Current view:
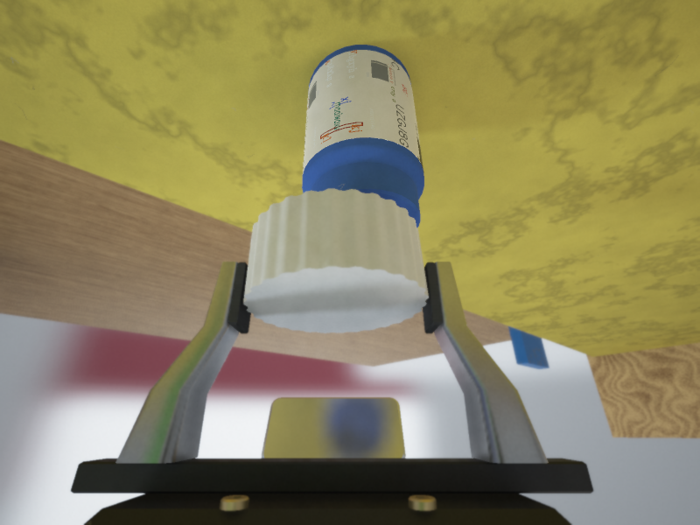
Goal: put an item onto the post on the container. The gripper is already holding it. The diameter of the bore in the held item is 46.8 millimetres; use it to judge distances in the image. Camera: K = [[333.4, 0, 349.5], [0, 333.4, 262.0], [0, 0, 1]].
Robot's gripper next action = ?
Move the item 10.1 mm right and 22.9 mm farther from the camera. Then slide it straight on.
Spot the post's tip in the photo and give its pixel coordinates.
(364, 226)
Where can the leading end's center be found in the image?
(336, 242)
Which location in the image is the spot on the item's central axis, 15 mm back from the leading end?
(336, 285)
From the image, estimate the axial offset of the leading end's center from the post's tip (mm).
20.5
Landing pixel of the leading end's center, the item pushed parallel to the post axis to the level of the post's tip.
(336, 190)
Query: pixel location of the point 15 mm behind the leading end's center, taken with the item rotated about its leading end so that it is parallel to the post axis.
(335, 286)
